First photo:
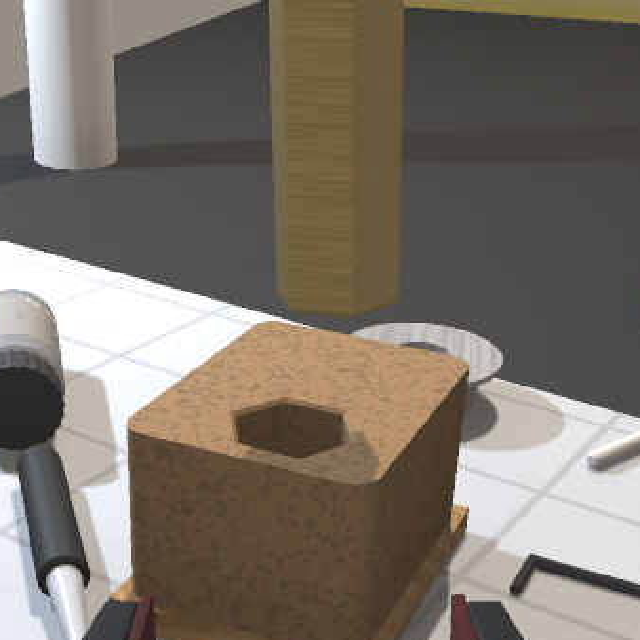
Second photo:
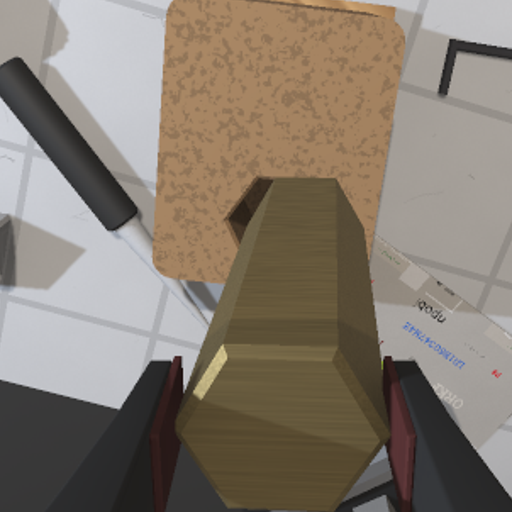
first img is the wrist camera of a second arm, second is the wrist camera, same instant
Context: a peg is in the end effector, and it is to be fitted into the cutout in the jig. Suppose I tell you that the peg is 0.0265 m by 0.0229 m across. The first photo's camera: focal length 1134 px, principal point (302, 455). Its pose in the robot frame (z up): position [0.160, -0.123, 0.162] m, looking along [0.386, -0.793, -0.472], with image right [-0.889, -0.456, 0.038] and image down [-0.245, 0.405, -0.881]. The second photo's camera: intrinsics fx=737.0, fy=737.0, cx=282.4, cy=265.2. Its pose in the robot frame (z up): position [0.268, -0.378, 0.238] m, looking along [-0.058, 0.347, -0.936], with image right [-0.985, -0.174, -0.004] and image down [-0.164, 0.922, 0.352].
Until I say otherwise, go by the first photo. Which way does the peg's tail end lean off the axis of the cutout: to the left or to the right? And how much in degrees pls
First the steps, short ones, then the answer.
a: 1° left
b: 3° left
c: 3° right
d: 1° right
Leading end at (336, 300)
50 mm back along its center line: (335, 52)
If it were straight, that would be at (350, 53)
The difference has a component of 14.7 px to the left
At about 5.23 px/mm, that's 14.7 / 5.23 = 2.8 mm
Its tail end leans asin(2.8 / 50) = 3° that way, so its leading end points to the right
Final answer: b

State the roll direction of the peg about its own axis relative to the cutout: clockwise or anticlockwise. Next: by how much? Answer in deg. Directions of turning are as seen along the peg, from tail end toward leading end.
7° anticlockwise

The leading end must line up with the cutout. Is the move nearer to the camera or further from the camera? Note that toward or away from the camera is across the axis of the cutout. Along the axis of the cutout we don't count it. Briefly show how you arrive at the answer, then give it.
The first photo: leading end at (336, 300), cutout at (292, 426)
The second photo: leading end at (305, 225), cutout at (279, 226)
Let g be the gap along the axis, d the offset away from the first photo's camera, and s the offset to the right in the first photo
s ≈ 8.1 mm
In the first photo it looks 27.1 mm out along the axis: 0.89 g + 0.45 d - 0.01 s = 27.1
In the second photo it looks -0.3 mm out along the axis: 0.3 g - 0.91 d - 0.28 s = -0.3
Solving: g = 27.1 mm, d = 6.8 mm
Final answer: Nearer

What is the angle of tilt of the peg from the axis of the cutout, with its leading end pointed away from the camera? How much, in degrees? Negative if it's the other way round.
-1
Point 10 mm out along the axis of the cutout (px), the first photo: (294, 384)
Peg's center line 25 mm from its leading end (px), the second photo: (300, 263)
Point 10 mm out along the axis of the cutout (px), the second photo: (279, 238)
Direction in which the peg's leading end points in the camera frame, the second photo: [0.06, -0.34, 0.94]
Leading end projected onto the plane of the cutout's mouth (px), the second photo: (302, 194)
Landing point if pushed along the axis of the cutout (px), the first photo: (330, 414)

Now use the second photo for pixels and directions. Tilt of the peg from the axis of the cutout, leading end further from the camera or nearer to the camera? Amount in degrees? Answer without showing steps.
1° further
